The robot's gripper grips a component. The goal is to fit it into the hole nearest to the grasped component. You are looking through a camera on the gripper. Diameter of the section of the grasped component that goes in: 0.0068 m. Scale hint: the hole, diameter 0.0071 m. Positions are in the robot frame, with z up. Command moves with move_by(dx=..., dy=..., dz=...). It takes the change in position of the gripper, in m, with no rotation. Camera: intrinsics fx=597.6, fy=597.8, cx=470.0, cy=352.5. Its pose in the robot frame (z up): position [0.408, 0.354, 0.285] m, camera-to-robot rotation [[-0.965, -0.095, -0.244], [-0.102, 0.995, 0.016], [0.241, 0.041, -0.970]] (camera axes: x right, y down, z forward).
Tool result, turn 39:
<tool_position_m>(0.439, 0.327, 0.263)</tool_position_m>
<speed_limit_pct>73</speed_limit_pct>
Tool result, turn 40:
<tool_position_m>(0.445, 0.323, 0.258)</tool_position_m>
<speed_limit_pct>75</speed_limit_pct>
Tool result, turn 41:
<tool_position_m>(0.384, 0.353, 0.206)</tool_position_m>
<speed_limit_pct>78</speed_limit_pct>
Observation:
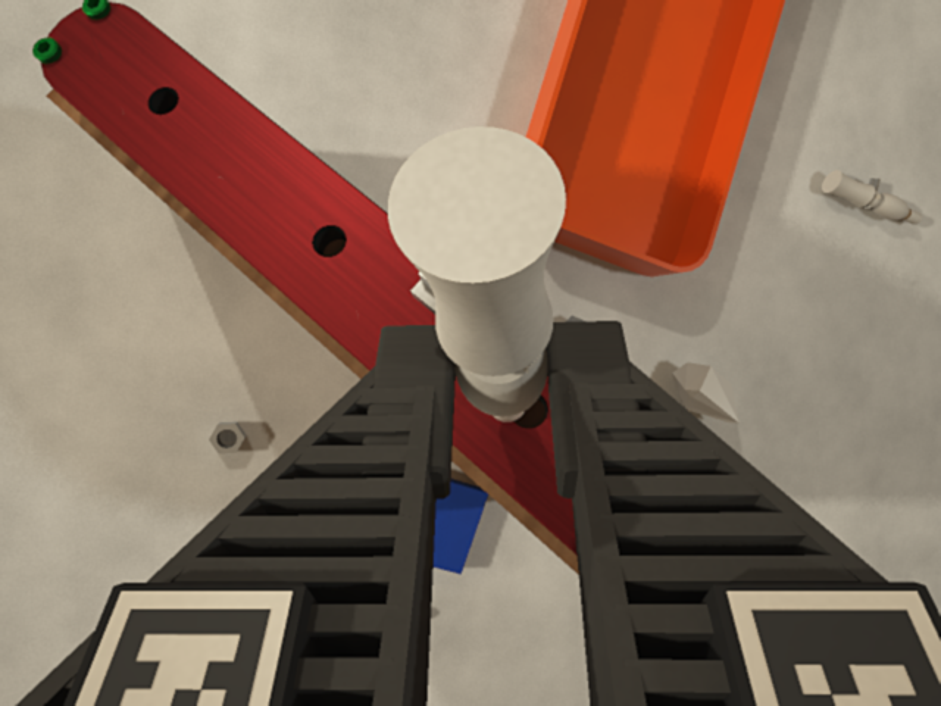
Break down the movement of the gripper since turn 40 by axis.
(-0.061, 0.030, -0.052)
